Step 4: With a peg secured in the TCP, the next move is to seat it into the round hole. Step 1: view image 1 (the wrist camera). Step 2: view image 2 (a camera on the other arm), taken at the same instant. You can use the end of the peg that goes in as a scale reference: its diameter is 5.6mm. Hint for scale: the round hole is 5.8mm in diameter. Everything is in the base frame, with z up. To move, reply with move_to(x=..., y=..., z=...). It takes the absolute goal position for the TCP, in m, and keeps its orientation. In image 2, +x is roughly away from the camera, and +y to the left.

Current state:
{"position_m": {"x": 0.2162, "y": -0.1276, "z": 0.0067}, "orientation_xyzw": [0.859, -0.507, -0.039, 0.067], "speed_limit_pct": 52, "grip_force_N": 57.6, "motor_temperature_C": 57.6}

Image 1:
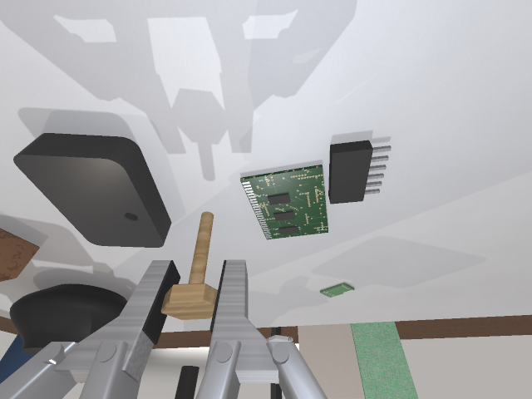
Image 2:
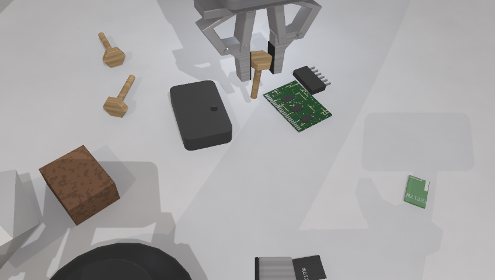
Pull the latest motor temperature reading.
57.6 C
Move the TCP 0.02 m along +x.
move_to(x=0.2362, y=-0.1276, z=0.0067)
